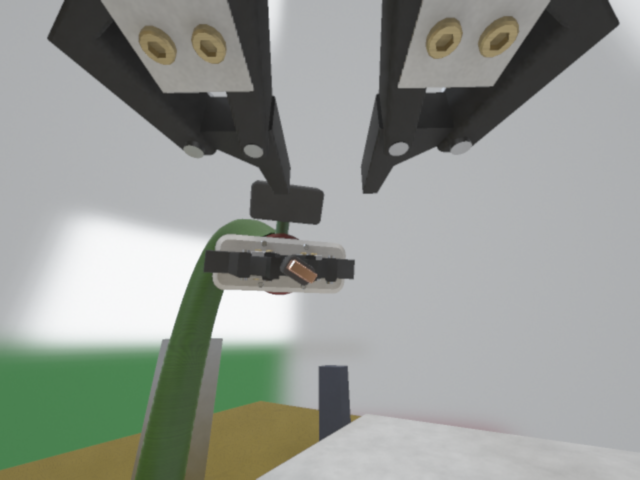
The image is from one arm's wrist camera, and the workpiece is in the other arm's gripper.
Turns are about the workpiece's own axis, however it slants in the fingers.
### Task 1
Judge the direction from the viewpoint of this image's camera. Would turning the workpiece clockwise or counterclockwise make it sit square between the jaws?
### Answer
Counterclockwise
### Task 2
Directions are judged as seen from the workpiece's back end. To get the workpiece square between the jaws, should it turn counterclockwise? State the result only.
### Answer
No
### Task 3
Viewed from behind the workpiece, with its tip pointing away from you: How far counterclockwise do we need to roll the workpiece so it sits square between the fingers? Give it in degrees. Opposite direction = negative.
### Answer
-29.4
